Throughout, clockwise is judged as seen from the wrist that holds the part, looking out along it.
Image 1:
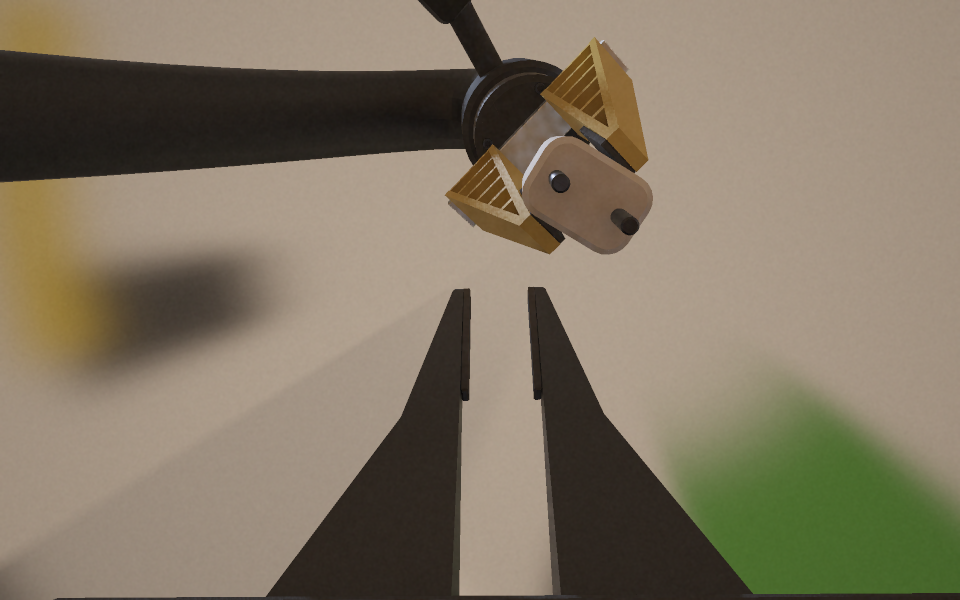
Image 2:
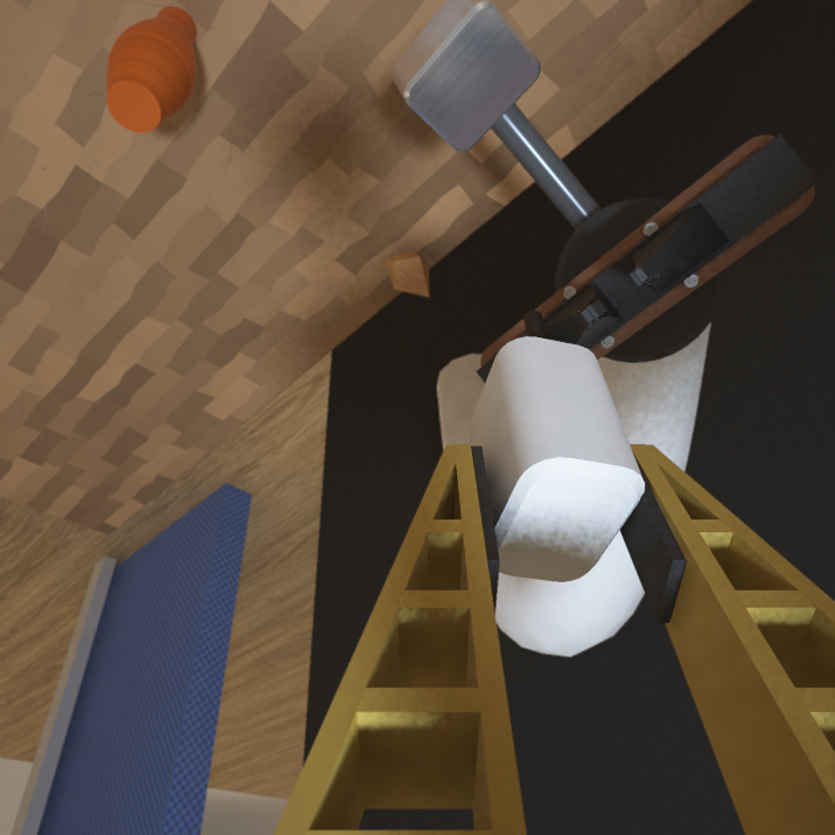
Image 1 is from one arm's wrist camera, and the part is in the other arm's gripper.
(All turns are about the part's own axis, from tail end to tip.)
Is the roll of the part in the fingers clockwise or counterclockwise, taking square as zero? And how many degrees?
14° clockwise
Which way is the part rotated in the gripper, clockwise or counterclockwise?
Clockwise
